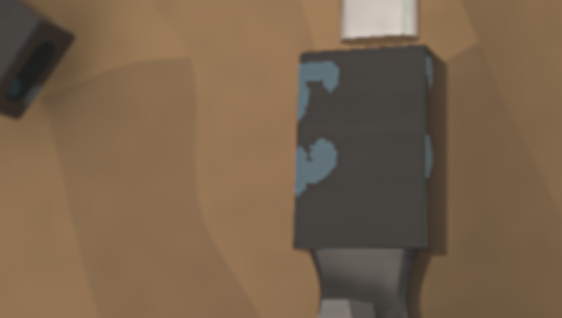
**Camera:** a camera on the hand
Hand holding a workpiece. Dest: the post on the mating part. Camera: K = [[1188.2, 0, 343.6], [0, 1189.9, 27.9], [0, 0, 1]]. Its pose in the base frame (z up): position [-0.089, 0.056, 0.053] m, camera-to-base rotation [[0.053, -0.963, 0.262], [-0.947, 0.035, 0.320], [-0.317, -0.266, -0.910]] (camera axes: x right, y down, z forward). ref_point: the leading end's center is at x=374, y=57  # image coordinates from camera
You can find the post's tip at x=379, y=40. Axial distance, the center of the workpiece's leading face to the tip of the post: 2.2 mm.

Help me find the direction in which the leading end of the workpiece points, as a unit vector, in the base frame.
[1.00, 0.03, 0.00]
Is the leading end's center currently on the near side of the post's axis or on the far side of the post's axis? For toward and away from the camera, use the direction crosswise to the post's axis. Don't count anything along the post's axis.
near side
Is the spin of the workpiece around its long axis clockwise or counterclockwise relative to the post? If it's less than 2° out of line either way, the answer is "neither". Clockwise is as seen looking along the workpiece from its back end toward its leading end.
neither
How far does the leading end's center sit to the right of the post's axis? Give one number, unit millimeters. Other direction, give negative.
-0.5
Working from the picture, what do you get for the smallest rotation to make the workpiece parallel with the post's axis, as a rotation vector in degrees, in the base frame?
[0, 0, 0]
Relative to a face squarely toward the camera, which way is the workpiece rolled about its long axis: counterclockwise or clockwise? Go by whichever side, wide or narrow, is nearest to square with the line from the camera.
counterclockwise
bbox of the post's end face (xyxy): [339, 34, 420, 46]
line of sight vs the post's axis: 75°
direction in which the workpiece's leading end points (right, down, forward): [0.02, -0.96, 0.27]
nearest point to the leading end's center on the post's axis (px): x=379, y=61
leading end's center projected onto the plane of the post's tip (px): x=374, y=36
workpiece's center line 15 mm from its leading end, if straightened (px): x=371, y=203
